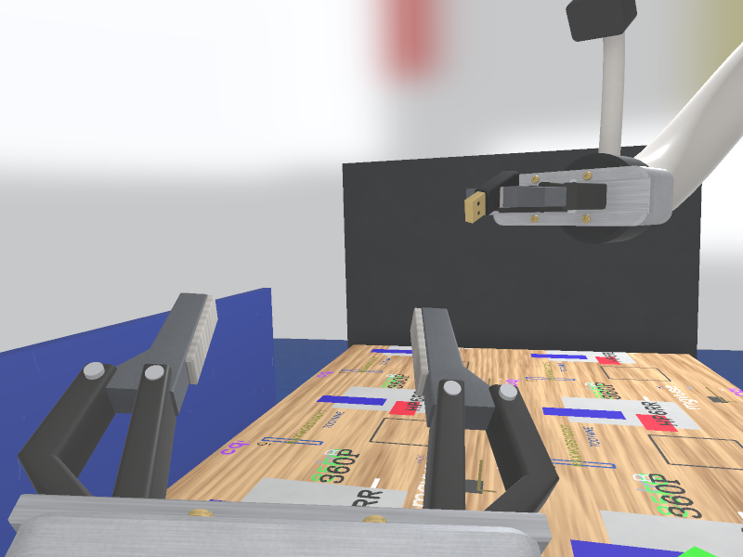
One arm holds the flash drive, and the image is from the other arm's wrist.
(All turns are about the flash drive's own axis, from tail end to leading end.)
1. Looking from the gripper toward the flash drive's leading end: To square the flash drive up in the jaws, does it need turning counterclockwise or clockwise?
Clockwise
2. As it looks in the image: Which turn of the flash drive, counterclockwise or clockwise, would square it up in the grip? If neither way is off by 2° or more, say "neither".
Counterclockwise
